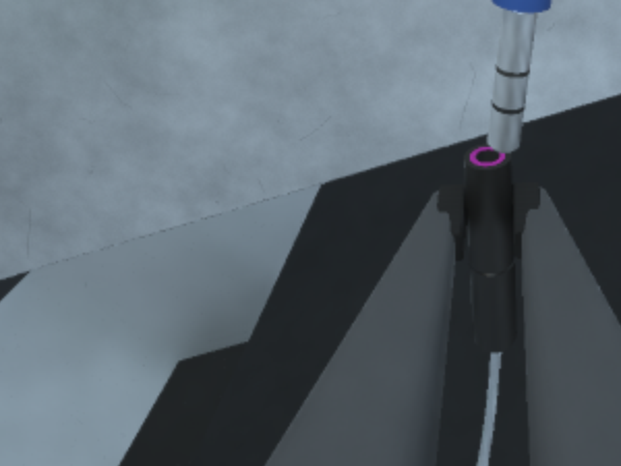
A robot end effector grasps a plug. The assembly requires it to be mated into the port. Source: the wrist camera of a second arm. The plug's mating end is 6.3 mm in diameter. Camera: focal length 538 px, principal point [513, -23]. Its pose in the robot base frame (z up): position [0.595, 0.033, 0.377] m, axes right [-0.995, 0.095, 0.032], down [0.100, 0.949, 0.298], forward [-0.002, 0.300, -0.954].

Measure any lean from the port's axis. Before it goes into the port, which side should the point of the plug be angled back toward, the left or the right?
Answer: It should be angled back toward the right.

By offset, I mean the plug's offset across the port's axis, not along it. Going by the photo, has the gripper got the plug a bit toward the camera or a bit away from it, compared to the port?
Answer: A bit toward the camera, 34.1 mm.

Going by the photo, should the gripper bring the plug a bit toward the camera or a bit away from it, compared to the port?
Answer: A bit away from the camera, 34.1 mm.

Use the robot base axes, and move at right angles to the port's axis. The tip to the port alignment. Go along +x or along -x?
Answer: +x

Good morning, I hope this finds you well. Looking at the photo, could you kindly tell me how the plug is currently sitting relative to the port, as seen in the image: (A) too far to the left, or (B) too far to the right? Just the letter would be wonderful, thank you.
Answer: B

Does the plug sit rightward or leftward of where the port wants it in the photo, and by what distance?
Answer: Rightward, 3.6 mm

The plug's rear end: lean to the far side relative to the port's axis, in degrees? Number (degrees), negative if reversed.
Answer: -4

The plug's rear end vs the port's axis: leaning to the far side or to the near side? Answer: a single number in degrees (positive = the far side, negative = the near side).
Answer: -4

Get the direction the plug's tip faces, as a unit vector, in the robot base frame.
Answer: [0.21, 0.98, 0.01]

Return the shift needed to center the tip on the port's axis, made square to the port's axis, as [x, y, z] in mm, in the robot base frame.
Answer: [4.6, 2.5, -33.9]
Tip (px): [503, 146]
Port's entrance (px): [487, 156]
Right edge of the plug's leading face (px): [514, 147]
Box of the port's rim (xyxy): [475, 149, 499, 163]
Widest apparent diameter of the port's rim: 25 px
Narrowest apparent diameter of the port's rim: 13 px
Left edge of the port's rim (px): [475, 156]
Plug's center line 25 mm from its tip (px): [517, 27]
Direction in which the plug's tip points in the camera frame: [-0.11, 0.95, 0.28]

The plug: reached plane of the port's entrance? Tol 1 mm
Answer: No
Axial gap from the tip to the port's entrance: 22.4 mm
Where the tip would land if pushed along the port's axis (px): [506, 245]
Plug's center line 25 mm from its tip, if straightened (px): [498, 24]
